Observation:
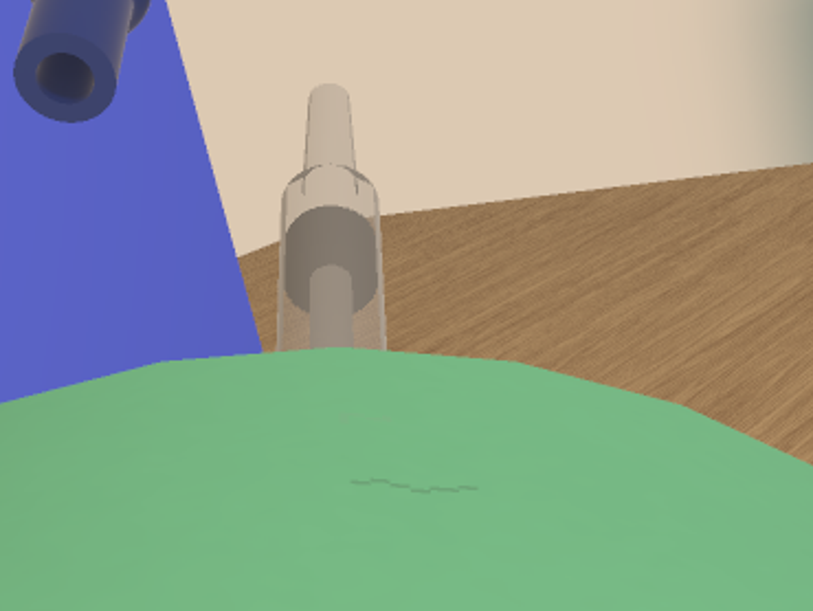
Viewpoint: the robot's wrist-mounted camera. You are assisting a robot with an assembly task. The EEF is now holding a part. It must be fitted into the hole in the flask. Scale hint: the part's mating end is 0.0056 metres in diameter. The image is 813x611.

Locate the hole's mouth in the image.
x=65, y=78
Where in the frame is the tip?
x=329, y=101
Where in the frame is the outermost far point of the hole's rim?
x=63, y=103
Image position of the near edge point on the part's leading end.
x=332, y=83
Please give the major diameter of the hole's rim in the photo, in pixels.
60 px
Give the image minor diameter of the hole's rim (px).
49 px
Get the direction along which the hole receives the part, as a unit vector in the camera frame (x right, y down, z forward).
[-0.02, -0.68, 0.74]
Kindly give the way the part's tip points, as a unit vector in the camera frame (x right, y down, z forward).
[-0.02, -0.68, 0.74]
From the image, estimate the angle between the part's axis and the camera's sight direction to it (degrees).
31°
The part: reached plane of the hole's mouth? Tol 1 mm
Yes
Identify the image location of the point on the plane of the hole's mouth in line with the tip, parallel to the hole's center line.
x=329, y=100
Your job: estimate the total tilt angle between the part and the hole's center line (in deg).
0°
